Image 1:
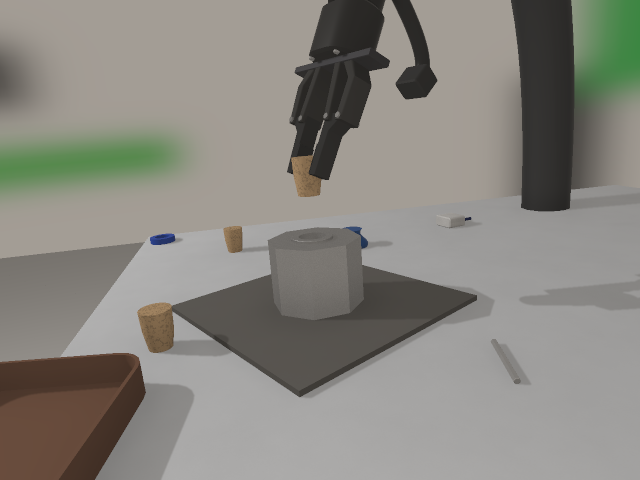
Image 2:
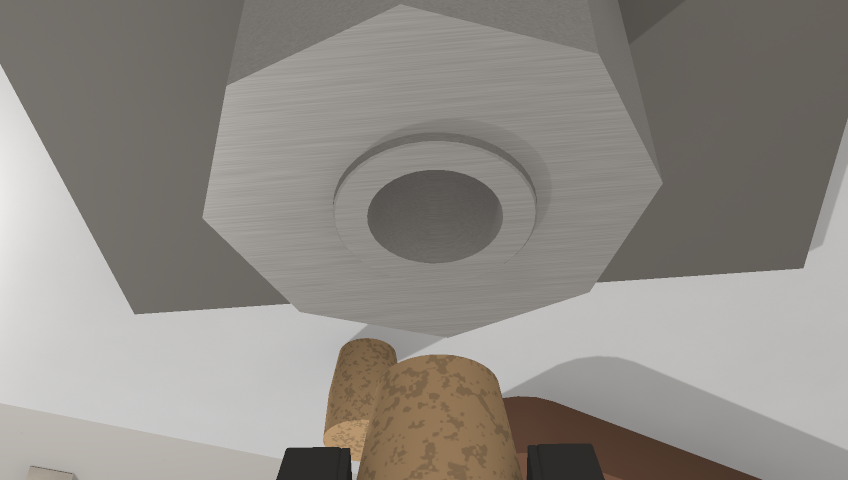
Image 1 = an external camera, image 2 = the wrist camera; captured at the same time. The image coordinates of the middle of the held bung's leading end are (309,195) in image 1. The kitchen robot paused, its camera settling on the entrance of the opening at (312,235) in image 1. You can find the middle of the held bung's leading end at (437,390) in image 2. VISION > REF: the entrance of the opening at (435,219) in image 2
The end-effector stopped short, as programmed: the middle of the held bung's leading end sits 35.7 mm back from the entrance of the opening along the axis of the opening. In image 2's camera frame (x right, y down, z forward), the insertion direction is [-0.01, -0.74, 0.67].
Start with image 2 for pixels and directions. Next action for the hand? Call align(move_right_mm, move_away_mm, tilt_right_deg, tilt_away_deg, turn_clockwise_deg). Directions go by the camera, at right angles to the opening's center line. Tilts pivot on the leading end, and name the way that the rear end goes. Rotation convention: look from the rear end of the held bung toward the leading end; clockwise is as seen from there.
align(0.0, 0.1, 0, 0, 0)
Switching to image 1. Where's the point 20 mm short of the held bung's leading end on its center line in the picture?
(307,171)
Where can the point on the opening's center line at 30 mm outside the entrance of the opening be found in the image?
(309,201)
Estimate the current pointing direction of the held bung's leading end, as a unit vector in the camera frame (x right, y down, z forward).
[0.07, 0.97, 0.25]
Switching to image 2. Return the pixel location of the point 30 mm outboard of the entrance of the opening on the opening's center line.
(437,359)
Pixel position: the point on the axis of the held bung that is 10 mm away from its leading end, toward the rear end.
(438,448)
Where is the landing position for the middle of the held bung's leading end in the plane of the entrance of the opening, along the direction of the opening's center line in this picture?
(435,218)
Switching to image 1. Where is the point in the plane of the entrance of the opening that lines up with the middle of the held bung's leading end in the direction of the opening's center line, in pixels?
(312,235)
